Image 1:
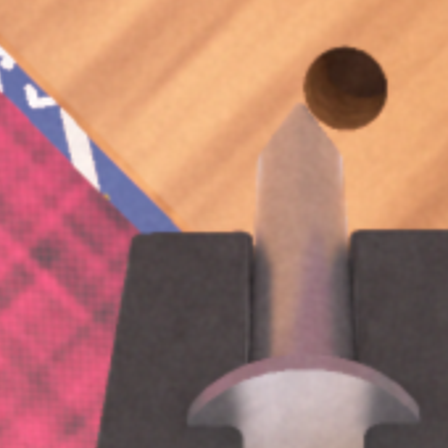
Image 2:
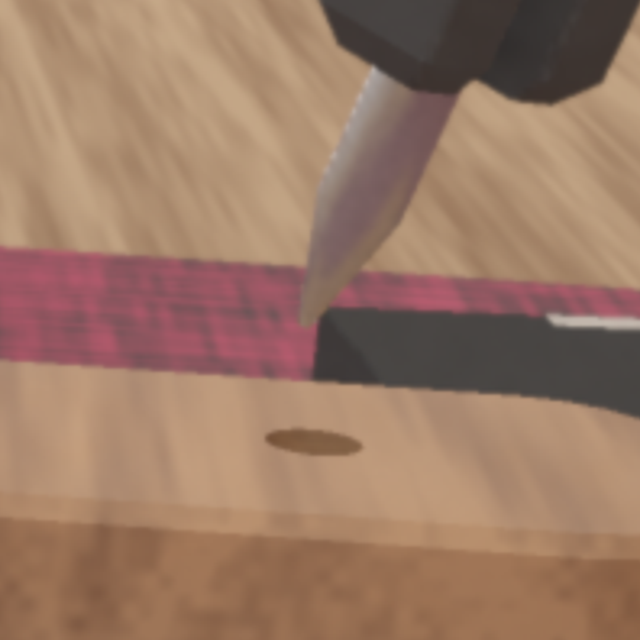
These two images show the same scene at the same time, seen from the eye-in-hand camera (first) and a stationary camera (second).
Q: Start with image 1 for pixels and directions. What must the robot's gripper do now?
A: Tilt the gripped pin's back end 9 deg to the left and 16 deg toward the top of the picture, pivoting on its tip. Move the gripped pin 2.0 mm to the right. Then push it straight in.
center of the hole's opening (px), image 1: (345, 89)
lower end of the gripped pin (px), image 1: (299, 108)
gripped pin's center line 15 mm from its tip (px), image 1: (301, 242)
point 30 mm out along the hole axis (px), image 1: (266, 217)
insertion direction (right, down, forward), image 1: [0.14, -0.33, 0.94]
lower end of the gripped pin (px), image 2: (303, 325)
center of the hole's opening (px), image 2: (313, 442)
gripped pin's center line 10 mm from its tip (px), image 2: (378, 162)
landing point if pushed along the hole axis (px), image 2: (289, 446)
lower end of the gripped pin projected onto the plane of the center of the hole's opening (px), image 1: (315, 86)

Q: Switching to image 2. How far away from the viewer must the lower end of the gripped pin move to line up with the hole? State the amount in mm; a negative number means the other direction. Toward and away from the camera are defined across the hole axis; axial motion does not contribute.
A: +1.5

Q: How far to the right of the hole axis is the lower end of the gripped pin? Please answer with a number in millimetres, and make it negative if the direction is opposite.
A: -1.3

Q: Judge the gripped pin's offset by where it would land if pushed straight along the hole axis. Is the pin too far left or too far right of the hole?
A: left
